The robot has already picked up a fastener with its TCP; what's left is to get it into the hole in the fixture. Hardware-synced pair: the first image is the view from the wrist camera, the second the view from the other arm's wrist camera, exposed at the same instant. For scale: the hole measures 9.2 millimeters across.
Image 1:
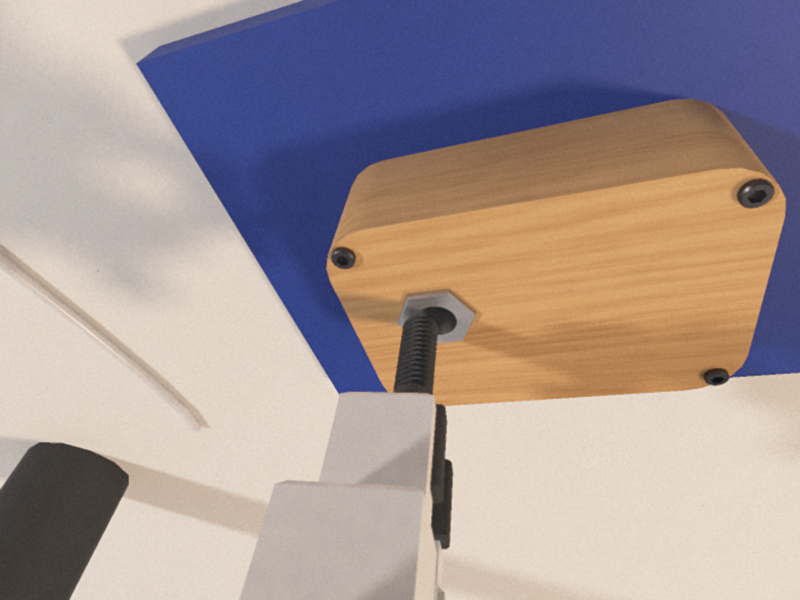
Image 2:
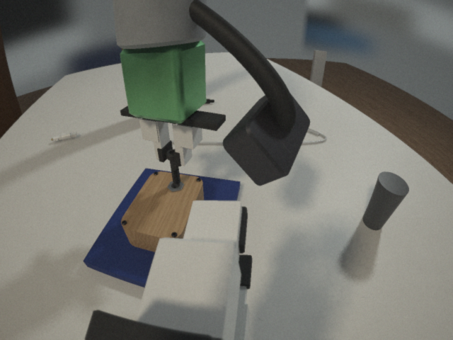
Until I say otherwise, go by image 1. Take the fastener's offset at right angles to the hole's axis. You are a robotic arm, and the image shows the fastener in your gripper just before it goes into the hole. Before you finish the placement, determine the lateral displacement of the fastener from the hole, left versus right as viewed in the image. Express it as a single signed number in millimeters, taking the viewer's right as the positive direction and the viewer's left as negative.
-3.2 mm
